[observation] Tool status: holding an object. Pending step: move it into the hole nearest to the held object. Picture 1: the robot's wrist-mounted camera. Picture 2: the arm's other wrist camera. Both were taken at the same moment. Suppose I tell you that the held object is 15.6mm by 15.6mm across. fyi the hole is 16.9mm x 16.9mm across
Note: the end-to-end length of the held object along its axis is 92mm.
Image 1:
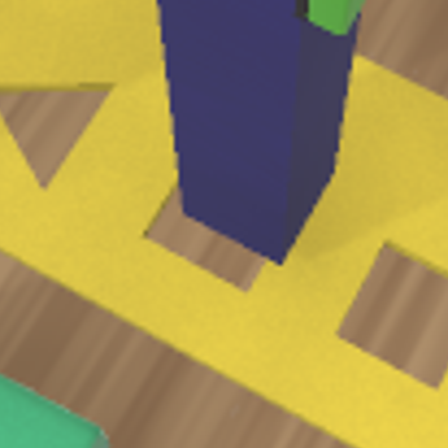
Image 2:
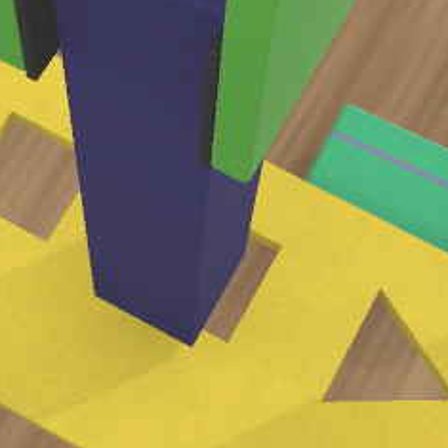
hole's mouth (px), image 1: [224, 213]
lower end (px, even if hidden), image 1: [259, 195]
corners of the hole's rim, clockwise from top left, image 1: [203, 137], [306, 191], [247, 293], [141, 235]
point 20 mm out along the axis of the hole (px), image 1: [222, 161]
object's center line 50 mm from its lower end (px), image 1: [264, 21]
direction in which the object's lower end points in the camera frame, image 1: [-0.04, 0.45, 0.89]
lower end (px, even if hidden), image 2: [170, 276]
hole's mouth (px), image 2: [203, 266]
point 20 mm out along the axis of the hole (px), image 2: [209, 212]
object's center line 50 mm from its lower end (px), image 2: [176, 127]
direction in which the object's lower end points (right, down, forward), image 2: [-0.04, 0.36, 0.93]
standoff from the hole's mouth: 1.6 mm
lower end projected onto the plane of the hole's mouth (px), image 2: [170, 280]
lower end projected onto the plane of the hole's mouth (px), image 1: [259, 198]
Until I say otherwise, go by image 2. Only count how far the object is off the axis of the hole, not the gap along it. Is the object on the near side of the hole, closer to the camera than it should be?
Yes
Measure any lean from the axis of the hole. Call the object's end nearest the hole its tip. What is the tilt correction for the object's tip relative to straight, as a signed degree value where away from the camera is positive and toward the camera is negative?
-2°
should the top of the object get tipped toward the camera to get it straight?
no
